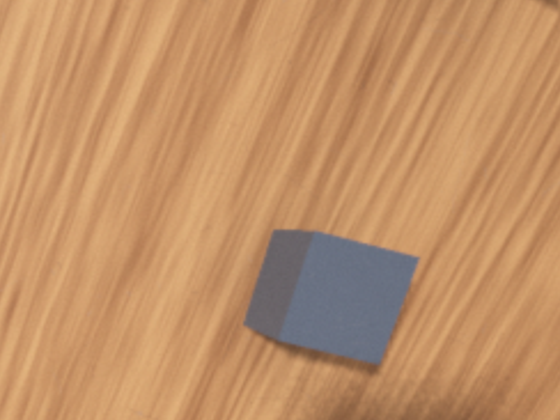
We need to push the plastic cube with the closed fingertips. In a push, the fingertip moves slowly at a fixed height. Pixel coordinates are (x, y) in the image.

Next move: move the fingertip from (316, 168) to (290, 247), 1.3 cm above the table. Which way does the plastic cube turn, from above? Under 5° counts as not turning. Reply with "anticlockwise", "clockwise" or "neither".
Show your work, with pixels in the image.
In the image, it goes mostly down.
The center of mass is at (323, 294).
The push's line passes left of the center of mass.
Pushing down, left of the center of mass, turns it counterclockwise.
Answer: anticlockwise
